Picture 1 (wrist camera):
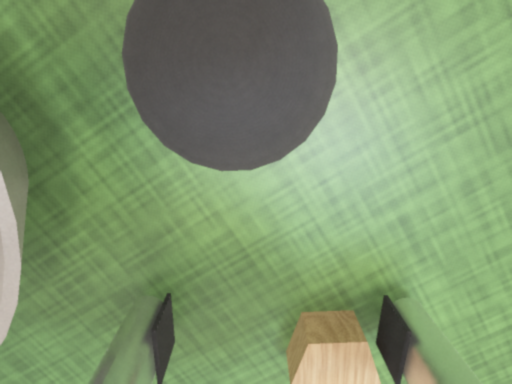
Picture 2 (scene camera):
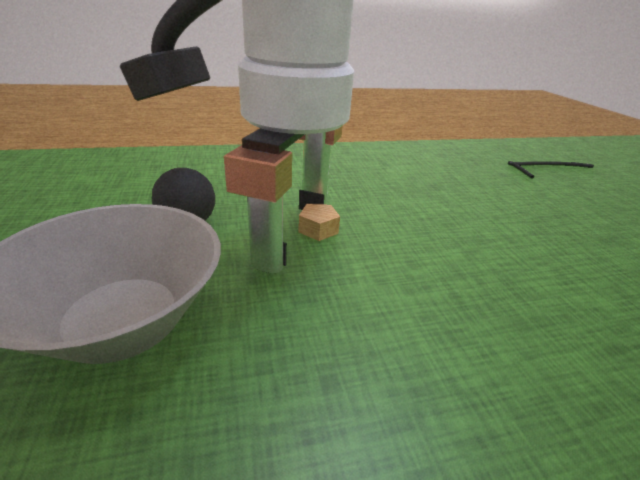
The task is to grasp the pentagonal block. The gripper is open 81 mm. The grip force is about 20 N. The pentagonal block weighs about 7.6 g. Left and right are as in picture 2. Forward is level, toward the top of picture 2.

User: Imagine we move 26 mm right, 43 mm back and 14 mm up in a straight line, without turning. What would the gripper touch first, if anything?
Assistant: The pentagonal block
